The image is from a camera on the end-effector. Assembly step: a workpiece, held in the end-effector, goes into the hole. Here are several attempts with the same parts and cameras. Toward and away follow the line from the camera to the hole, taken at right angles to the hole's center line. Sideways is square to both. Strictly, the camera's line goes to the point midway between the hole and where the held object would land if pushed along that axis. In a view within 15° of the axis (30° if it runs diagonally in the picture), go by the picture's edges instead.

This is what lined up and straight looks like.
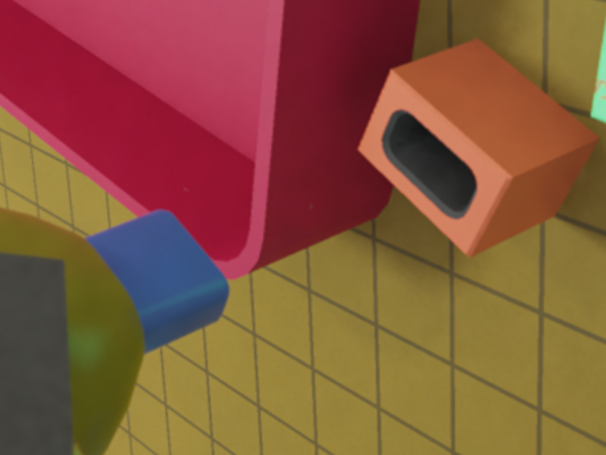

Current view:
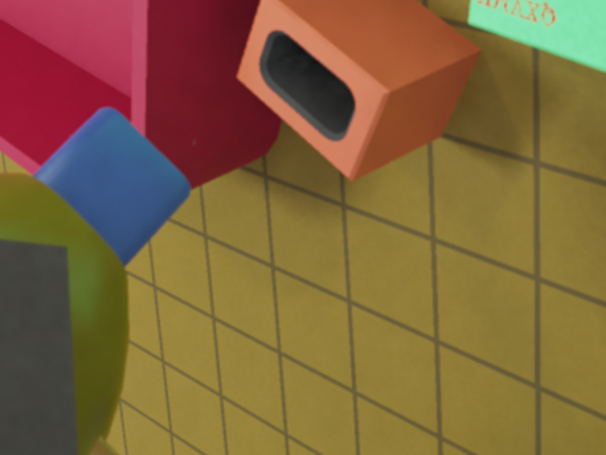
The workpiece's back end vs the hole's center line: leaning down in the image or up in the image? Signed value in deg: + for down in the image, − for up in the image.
21
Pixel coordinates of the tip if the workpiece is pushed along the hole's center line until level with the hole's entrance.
[305, 84]

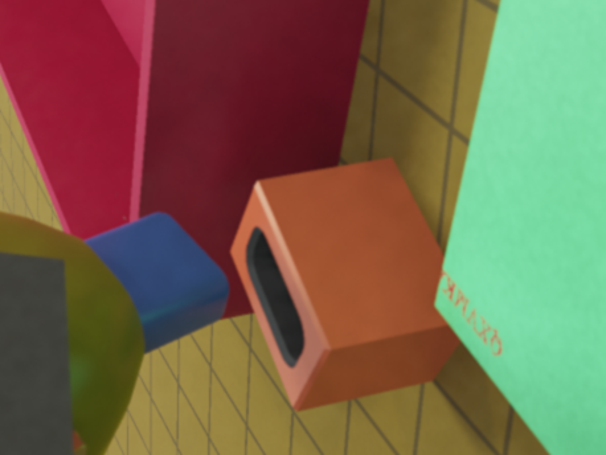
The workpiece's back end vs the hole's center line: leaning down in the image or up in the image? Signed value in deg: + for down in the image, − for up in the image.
10
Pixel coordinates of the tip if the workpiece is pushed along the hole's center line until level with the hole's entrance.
[255, 251]

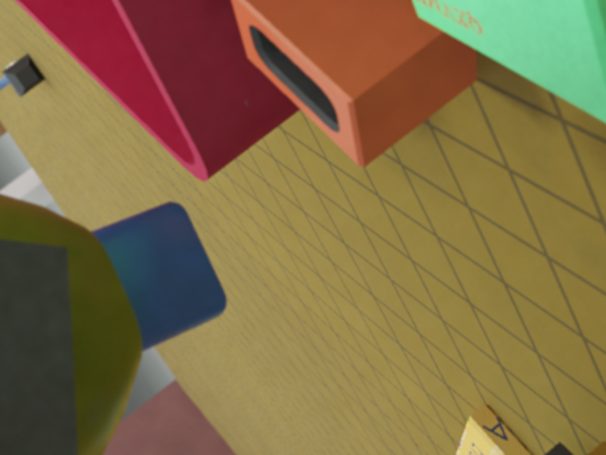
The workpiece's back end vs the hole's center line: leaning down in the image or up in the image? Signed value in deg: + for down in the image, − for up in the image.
-13
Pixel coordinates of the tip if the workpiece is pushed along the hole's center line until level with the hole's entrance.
[339, 146]

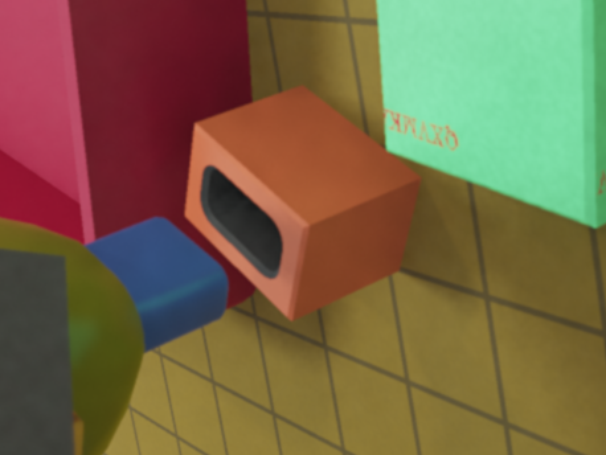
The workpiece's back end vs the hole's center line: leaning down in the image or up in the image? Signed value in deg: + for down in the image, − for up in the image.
0
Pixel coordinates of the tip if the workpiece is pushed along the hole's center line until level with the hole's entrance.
[257, 236]
